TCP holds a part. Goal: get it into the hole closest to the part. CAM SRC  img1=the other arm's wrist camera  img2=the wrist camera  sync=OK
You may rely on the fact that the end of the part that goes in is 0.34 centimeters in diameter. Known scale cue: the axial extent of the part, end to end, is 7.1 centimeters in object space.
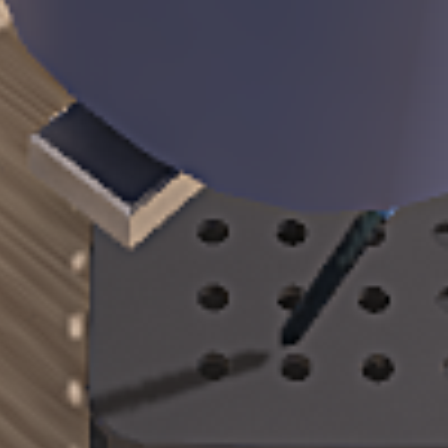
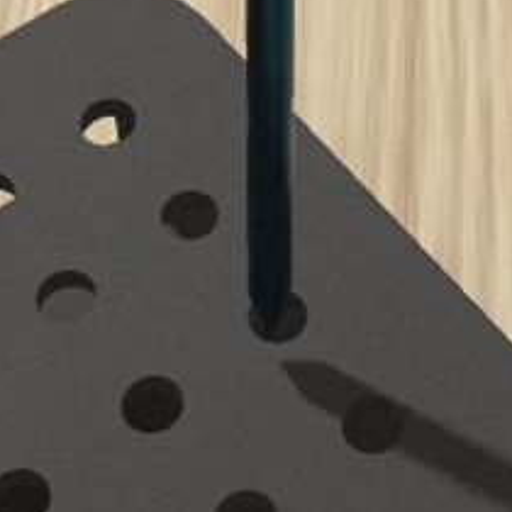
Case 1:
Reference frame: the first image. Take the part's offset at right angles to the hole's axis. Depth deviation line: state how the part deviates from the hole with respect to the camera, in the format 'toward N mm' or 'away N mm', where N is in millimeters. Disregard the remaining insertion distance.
away 2.0 mm
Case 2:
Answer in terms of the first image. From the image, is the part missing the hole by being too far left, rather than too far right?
Yes
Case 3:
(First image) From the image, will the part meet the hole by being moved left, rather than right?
No
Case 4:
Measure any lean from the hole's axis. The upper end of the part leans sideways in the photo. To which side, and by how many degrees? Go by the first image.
Right, 12°
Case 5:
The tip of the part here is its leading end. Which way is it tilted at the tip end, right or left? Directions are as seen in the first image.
left
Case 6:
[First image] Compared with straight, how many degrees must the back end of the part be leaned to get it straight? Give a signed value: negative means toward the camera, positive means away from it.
+9°
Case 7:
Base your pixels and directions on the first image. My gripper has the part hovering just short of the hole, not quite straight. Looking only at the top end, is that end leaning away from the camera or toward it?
Toward the camera.
